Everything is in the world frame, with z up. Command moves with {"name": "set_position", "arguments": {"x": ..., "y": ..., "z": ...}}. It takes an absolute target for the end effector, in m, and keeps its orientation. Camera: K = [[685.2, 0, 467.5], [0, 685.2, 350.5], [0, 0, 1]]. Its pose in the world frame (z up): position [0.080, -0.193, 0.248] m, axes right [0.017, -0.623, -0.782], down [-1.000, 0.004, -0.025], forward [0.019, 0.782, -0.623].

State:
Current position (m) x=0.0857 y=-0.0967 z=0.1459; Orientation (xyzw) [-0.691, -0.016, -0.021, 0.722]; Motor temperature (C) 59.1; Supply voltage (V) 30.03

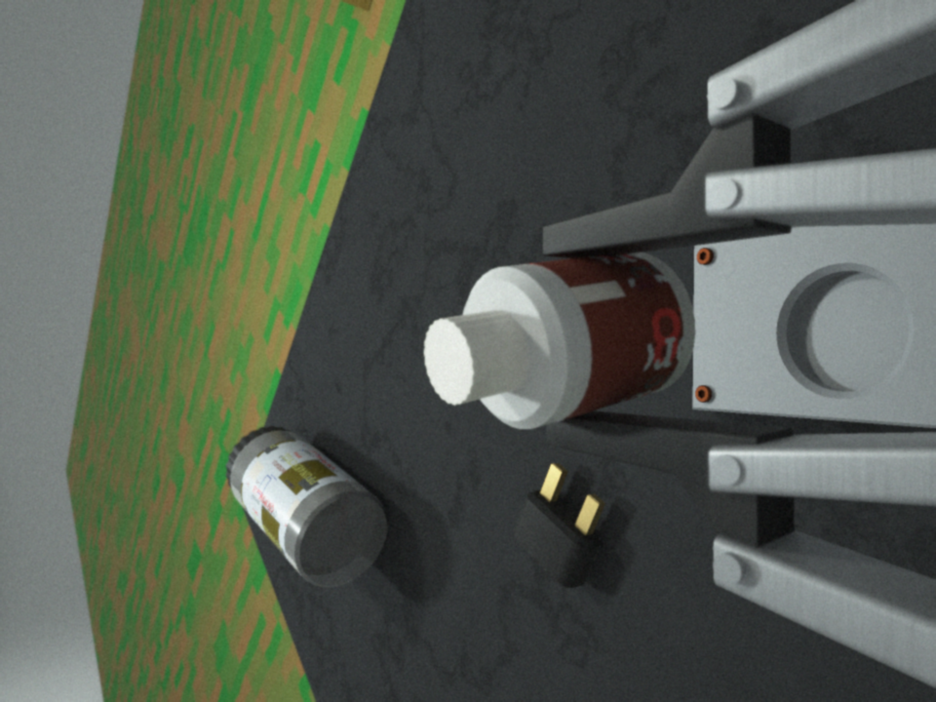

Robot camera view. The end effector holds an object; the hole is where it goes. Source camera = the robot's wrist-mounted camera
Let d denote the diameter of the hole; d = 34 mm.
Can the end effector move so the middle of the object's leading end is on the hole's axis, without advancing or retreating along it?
{"name": "set_position", "arguments": {"x": 0.0871, "y": -0.0964, "z": 0.1459}}
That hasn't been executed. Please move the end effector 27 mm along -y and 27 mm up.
{"name": "set_position", "arguments": {"x": 0.0857, "y": -0.1237, "z": 0.1729}}
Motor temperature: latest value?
59.1 C
